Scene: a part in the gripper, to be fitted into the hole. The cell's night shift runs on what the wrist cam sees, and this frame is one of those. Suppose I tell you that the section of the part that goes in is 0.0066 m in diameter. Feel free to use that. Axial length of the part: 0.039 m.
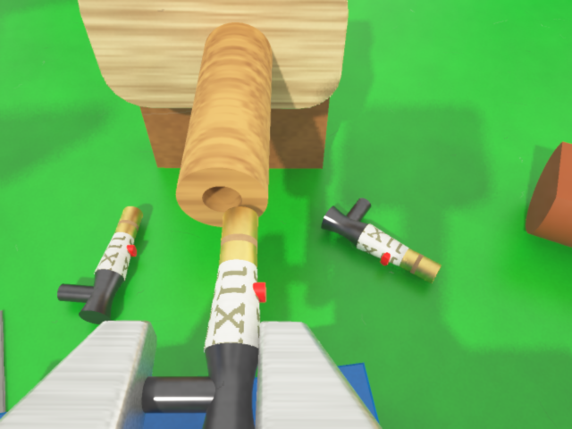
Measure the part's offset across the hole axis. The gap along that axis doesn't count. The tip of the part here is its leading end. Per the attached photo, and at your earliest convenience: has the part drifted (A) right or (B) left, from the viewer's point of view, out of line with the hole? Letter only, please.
A
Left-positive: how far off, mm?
-4 mm
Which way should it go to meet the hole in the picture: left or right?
Left
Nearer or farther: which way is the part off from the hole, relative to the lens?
Farther
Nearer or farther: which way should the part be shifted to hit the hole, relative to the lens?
Nearer
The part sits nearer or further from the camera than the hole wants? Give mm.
Further, 1 mm.
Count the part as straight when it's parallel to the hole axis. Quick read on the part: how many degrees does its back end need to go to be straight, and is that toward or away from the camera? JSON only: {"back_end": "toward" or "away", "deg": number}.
{"back_end": "toward", "deg": 5}
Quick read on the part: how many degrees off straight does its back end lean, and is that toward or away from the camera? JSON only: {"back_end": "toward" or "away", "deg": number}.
{"back_end": "away", "deg": 5}
